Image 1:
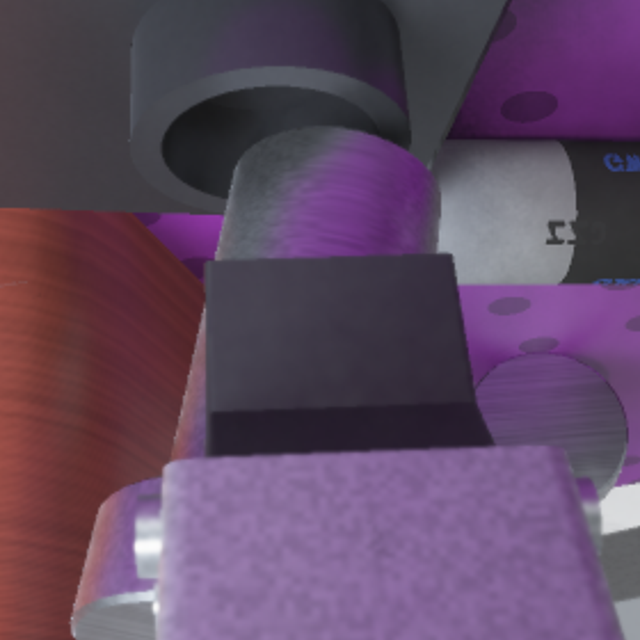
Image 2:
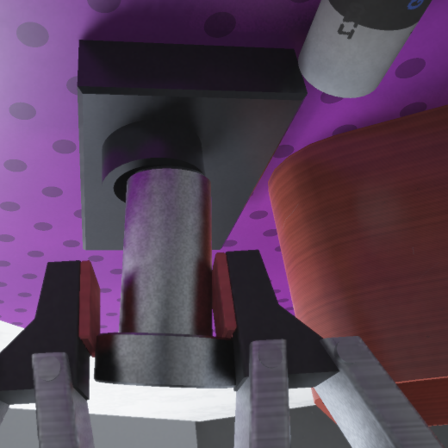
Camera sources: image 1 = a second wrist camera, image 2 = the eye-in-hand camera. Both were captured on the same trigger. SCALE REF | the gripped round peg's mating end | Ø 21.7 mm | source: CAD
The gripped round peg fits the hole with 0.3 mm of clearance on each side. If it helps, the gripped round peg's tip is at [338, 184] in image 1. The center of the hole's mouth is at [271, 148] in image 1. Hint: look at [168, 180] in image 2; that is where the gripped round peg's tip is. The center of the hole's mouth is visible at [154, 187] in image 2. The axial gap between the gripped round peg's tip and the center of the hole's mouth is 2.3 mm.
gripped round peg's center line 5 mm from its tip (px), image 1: [332, 224]
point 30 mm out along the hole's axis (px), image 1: [284, 431]
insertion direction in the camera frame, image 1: [-0.05, -0.85, 0.53]
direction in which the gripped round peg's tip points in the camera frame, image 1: [0.15, -0.78, 0.60]
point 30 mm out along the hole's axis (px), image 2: [161, 293]
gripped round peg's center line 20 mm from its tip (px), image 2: [167, 256]
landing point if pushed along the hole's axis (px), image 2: [168, 173]
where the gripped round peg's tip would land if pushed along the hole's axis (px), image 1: [336, 166]
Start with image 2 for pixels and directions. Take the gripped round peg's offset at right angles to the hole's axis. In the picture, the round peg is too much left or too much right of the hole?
Too much right
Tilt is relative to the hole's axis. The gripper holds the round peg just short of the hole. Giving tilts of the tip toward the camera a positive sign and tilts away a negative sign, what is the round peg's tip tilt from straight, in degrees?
+11°
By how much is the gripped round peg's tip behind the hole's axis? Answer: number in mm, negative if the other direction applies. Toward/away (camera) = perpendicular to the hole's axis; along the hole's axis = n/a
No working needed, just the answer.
-7
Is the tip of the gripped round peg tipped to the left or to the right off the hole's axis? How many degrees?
6 degrees right
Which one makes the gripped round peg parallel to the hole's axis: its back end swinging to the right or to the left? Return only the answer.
right
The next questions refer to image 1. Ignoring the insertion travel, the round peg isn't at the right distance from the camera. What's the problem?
It's too far from the camera.
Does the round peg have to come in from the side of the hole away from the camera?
Yes
